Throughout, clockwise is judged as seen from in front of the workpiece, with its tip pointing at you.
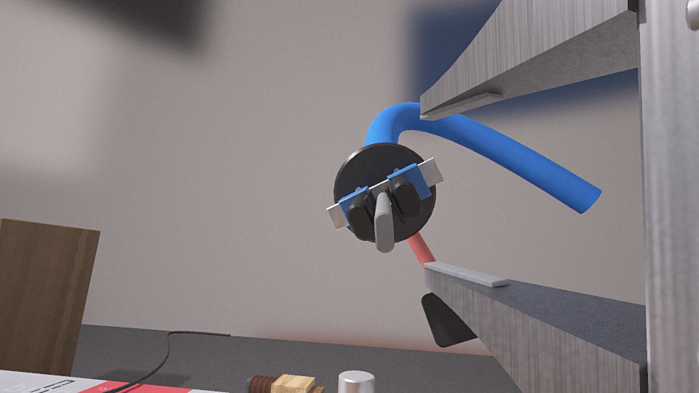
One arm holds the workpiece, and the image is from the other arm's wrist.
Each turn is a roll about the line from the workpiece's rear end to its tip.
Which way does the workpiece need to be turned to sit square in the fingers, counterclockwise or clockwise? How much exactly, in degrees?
22° counterclockwise
